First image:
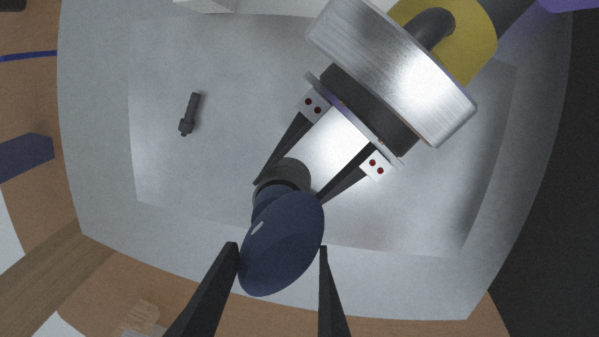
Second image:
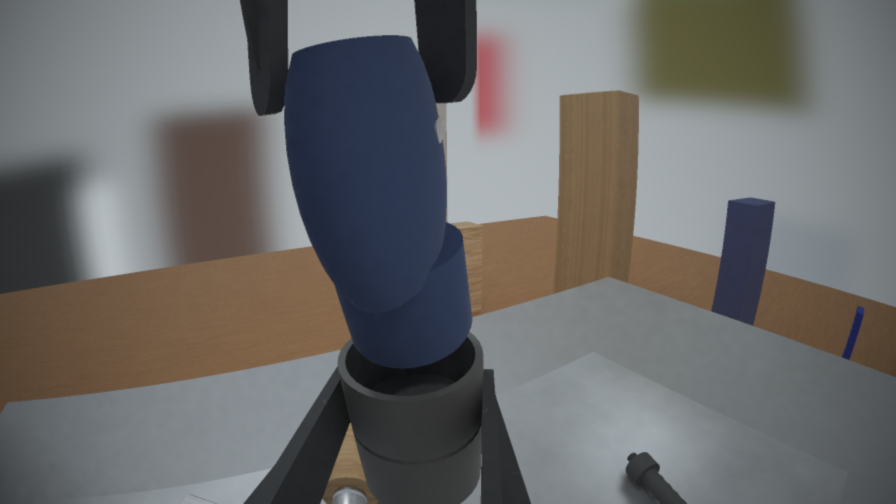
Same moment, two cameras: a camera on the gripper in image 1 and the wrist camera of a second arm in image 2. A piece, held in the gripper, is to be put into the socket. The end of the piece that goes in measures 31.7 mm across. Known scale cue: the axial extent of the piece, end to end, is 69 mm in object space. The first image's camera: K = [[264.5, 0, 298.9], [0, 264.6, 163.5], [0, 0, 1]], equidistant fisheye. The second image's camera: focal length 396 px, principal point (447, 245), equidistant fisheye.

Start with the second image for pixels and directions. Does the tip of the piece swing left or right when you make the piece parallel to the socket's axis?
Left
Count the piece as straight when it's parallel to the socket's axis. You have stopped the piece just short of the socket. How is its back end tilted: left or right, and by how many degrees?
Left, 6°
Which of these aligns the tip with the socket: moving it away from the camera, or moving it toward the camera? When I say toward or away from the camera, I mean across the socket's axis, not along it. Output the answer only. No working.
Away
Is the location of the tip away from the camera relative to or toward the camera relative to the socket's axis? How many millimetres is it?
2.0 mm toward
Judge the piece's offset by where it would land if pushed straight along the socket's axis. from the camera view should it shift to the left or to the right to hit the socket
to the left
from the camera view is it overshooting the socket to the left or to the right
to the right
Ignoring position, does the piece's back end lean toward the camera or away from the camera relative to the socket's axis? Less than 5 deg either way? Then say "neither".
Toward
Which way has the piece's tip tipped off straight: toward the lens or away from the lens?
Away from the lens, by 7°.
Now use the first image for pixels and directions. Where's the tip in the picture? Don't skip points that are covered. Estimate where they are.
(277, 206)
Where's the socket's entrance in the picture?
(280, 203)
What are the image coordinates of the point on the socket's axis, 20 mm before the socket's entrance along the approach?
(275, 216)
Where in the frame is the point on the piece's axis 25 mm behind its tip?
(278, 222)
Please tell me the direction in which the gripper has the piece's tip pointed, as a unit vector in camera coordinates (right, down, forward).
[-0.08, -0.24, 0.97]
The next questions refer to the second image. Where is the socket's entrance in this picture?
(409, 353)
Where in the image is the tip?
(412, 327)
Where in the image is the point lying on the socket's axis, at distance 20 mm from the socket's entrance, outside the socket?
(404, 288)
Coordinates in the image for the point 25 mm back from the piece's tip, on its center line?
(393, 242)
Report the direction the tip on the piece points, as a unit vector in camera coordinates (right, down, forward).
[0.12, 0.89, 0.45]
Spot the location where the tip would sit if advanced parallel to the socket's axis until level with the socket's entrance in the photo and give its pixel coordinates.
(414, 357)
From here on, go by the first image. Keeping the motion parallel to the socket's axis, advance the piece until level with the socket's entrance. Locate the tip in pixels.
(279, 200)
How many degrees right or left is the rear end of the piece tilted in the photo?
8° right.
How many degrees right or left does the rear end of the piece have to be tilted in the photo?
8° left.
